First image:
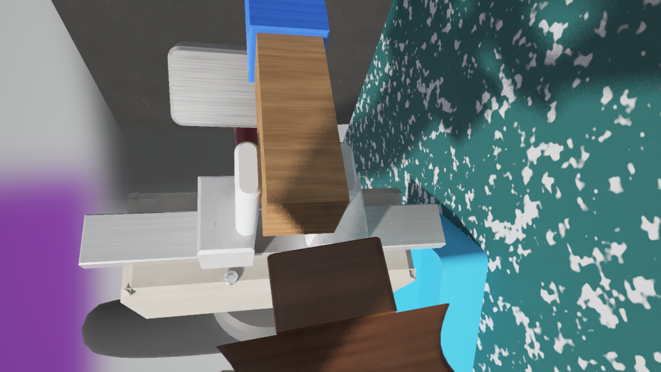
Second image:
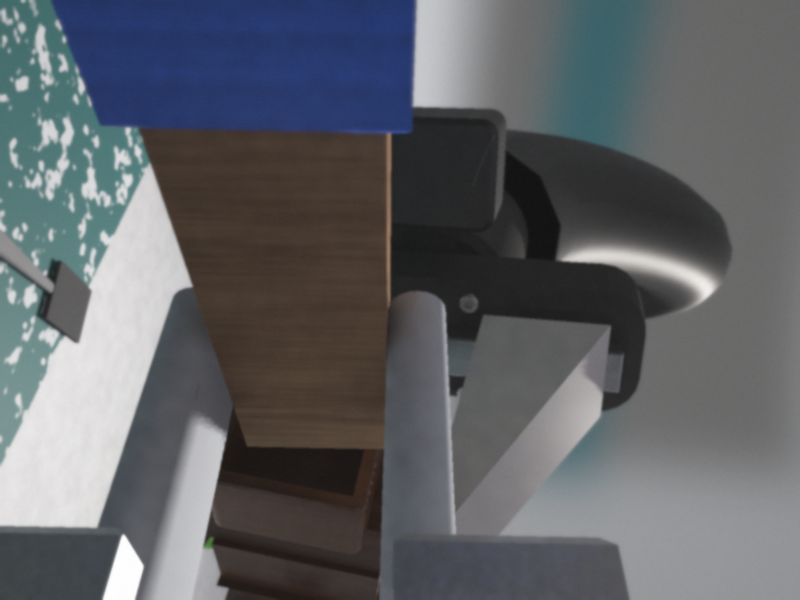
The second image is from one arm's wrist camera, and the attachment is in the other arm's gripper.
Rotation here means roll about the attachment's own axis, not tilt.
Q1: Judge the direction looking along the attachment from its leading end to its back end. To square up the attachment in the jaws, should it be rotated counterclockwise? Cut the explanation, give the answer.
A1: no

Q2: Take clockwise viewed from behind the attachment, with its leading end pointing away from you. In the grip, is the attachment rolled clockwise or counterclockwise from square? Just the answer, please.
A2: clockwise
